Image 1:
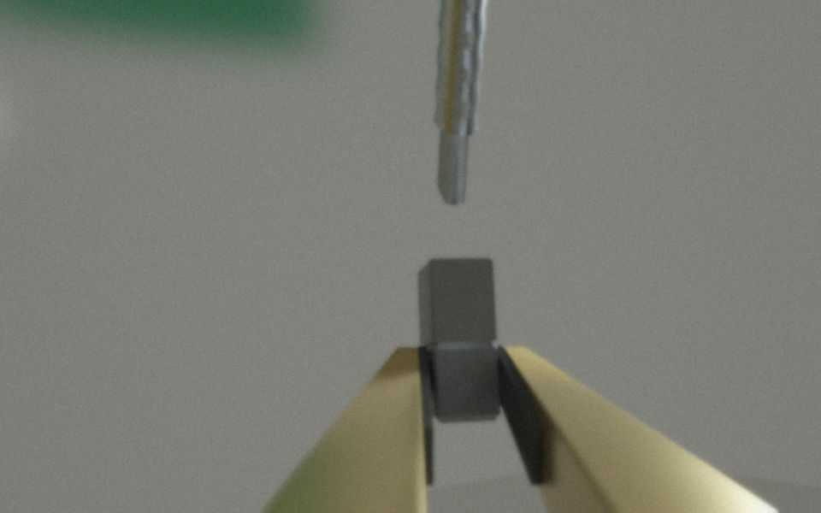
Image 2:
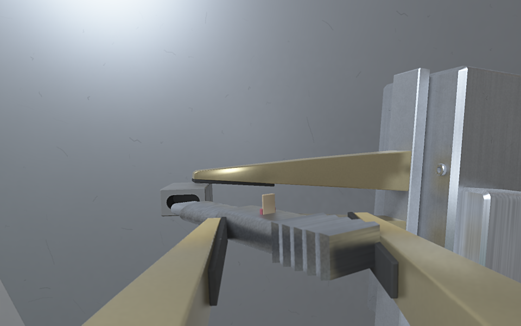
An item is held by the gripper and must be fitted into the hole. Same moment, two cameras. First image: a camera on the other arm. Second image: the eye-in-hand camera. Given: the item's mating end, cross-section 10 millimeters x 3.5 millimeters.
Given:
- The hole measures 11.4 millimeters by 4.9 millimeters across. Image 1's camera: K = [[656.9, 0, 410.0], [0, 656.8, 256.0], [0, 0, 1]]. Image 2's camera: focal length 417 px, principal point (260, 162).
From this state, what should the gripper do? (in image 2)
Swing the item's back end 35° to the left, pivoting on its tip. Shift the item 2 mm to the left. Then push it straight in.
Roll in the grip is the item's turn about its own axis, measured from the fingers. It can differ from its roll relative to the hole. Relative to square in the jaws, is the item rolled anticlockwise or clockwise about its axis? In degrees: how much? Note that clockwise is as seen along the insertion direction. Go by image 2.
0°
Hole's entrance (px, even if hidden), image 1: (452, 264)
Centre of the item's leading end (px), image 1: (450, 194)
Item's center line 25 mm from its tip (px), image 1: (460, 29)
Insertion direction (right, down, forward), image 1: [0.03, 0.99, -0.15]
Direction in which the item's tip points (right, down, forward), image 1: [-0.03, 0.90, 0.44]
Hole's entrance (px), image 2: (183, 202)
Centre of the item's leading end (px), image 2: (184, 207)
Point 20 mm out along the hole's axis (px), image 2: (172, 211)
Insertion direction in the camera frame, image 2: [-0.02, -0.05, 1.00]
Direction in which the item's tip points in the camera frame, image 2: [-0.58, -0.02, 0.81]
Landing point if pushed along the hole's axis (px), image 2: (189, 202)
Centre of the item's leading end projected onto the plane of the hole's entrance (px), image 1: (453, 262)
